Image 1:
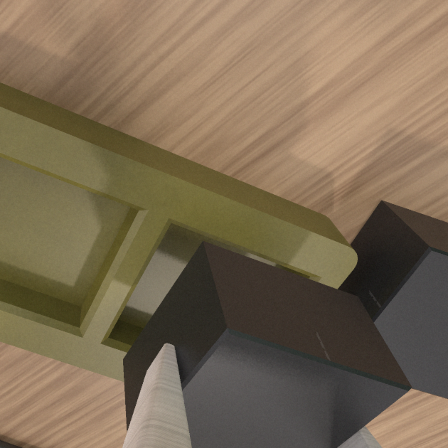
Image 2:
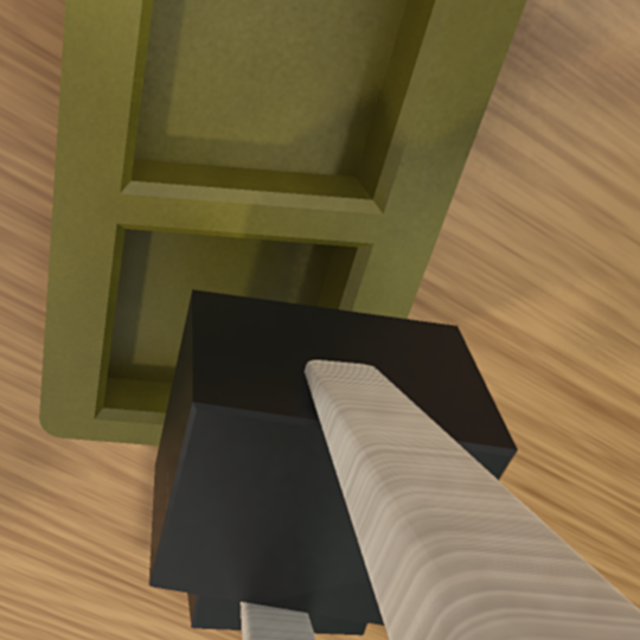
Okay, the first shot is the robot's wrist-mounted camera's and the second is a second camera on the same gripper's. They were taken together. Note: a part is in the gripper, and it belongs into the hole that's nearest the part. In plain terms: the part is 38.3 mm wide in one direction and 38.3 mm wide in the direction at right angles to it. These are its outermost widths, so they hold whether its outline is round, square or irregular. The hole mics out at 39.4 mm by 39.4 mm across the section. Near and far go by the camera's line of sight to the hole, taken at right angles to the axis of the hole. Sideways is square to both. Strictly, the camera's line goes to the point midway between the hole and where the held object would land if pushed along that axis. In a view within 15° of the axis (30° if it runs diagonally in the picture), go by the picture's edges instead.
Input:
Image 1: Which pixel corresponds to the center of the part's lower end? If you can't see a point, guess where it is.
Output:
(233, 327)

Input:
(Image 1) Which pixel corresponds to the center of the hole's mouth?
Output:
(205, 312)

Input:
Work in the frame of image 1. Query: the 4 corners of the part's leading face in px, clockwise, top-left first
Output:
(203, 242), (352, 295), (256, 394), (126, 356)

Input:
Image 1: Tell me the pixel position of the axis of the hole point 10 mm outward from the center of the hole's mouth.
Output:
(211, 336)

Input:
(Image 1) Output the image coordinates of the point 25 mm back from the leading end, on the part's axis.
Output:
(260, 420)

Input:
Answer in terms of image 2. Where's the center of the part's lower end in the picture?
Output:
(289, 400)

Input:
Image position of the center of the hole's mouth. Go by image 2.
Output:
(221, 339)

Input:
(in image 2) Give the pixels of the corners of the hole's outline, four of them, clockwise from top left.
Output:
(125, 233), (361, 251), (304, 429), (103, 413)

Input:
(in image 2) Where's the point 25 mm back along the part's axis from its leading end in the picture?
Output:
(309, 526)

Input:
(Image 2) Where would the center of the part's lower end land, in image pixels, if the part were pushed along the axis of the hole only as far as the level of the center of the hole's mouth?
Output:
(270, 341)

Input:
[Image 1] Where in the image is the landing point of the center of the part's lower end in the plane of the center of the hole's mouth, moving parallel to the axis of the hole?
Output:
(220, 287)

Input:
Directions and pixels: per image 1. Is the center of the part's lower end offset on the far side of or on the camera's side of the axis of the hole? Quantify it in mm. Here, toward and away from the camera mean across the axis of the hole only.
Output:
Camera's side, 6.7 mm

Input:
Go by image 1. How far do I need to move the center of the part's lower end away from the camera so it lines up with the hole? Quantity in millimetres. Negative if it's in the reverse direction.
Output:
6.7

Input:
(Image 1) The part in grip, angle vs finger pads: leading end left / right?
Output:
Left

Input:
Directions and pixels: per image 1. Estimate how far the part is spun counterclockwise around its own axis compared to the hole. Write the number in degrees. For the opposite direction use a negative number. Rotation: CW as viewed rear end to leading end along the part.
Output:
-1

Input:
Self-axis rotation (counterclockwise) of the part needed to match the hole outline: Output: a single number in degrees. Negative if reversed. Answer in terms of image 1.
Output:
1

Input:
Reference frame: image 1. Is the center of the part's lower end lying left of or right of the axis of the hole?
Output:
Right

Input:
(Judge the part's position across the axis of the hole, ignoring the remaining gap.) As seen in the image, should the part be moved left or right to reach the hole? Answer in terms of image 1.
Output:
Left

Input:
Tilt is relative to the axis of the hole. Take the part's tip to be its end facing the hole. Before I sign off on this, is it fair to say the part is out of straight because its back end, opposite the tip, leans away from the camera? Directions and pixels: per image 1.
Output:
Yes

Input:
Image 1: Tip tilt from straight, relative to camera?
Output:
6° toward the camera.
